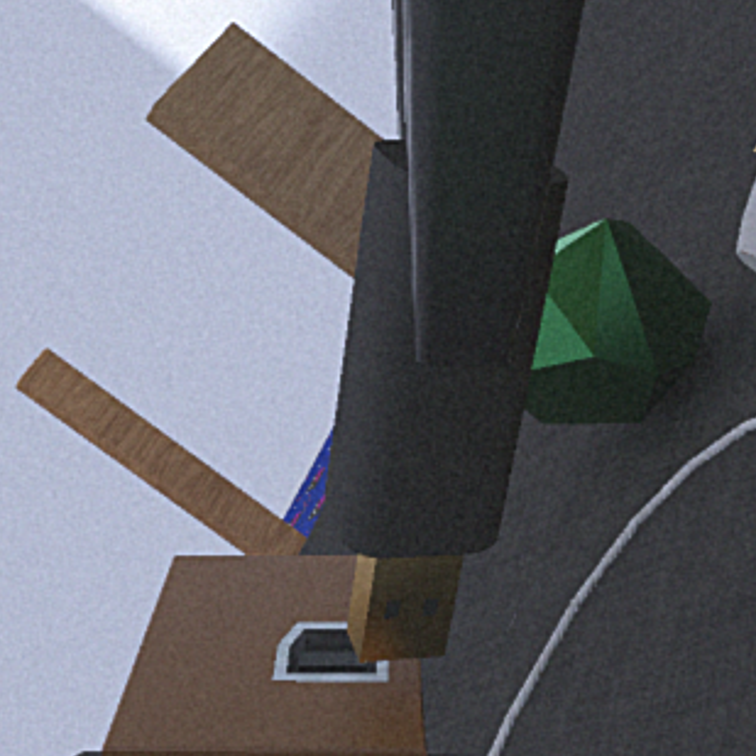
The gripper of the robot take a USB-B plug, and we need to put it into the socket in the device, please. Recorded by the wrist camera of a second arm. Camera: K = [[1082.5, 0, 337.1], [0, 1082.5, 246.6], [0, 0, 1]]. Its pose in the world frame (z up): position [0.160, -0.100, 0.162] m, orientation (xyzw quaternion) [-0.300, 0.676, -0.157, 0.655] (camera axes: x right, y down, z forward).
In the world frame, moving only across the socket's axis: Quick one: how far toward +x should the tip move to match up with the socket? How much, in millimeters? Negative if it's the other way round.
+3
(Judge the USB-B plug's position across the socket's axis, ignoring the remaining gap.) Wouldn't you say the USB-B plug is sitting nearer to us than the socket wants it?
Yes
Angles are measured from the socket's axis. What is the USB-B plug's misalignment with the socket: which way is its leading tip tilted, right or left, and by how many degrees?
Left, 8 degrees
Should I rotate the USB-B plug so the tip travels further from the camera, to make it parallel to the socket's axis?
No
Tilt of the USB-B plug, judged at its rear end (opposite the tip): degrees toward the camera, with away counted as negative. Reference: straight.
8°
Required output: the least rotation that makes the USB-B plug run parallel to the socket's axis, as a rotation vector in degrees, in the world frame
[-8, 5, 6]
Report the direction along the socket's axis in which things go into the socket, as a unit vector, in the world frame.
[0.00, 0.78, -0.62]
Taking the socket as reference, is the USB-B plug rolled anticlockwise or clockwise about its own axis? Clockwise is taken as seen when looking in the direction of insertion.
Anticlockwise
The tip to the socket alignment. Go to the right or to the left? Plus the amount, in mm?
Left, 5 mm
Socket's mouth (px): (332, 650)
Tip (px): (390, 633)
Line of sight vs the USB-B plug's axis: 52°
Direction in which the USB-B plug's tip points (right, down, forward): [-0.12, 0.94, 0.33]
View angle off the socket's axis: 58°
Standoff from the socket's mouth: 4 mm
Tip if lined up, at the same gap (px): (331, 615)
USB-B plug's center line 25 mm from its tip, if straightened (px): (388, 372)
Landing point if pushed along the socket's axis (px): (390, 670)
